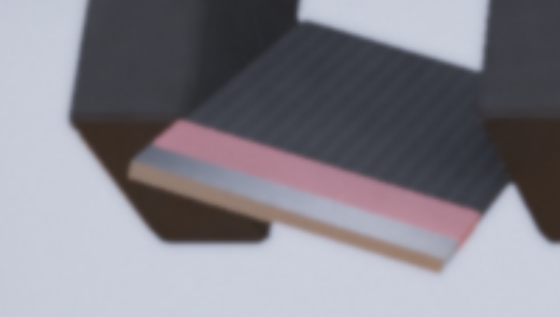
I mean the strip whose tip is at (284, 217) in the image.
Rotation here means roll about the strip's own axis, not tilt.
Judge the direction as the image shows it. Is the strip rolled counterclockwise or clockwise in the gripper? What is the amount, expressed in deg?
Clockwise, 17.8°
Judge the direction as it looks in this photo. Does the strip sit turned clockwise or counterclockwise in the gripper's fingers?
Clockwise
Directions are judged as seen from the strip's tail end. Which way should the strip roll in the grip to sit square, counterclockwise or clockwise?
Clockwise
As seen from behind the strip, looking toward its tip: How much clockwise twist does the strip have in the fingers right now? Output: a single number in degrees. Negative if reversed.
-17.8
